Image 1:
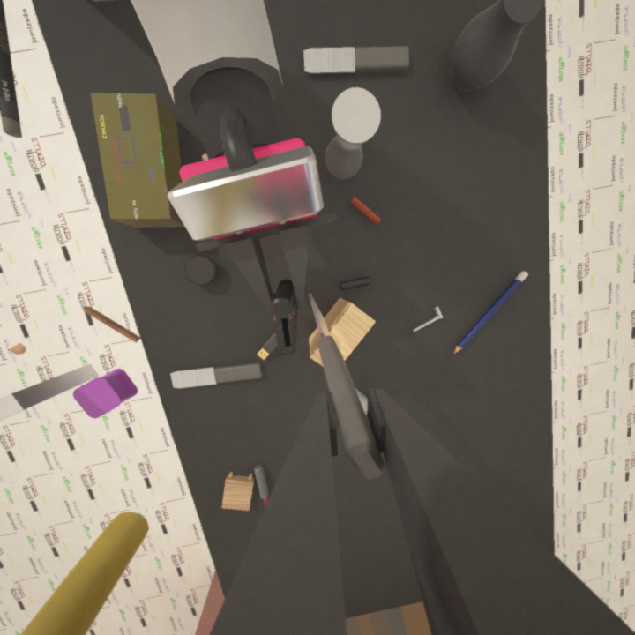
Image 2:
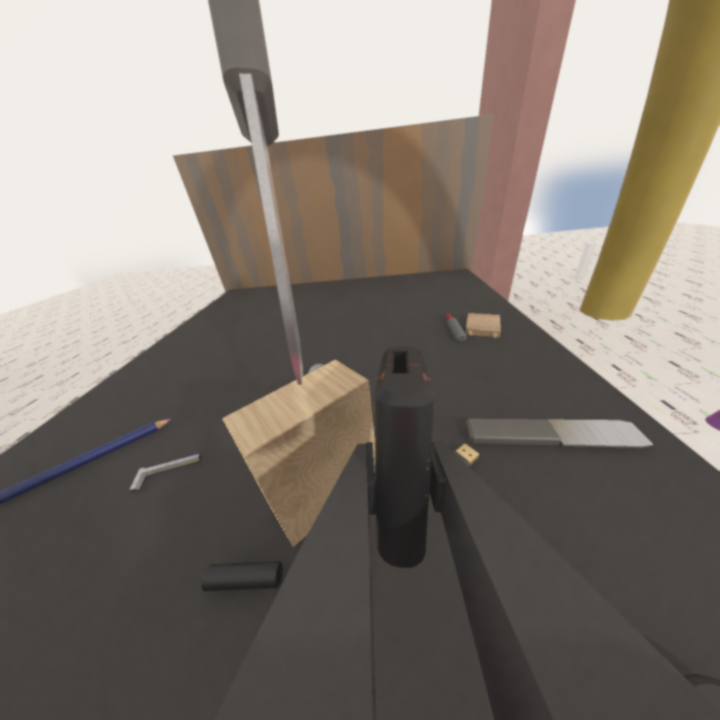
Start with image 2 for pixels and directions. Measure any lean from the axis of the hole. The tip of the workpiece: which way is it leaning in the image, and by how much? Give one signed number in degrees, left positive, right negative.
-4.8°
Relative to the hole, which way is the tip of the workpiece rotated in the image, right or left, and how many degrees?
Right, 4.8 degrees
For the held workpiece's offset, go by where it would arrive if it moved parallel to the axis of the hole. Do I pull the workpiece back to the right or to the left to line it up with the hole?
right
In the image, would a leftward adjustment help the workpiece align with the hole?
No
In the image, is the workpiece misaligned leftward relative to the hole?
Yes
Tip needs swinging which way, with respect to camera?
Away from the camera.
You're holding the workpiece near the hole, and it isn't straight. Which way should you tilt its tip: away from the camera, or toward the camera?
away
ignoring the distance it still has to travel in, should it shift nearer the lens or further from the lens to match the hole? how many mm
further from the lens, 20.9 mm
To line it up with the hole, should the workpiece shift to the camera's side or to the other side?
the other side
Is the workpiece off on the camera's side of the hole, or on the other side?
the camera's side
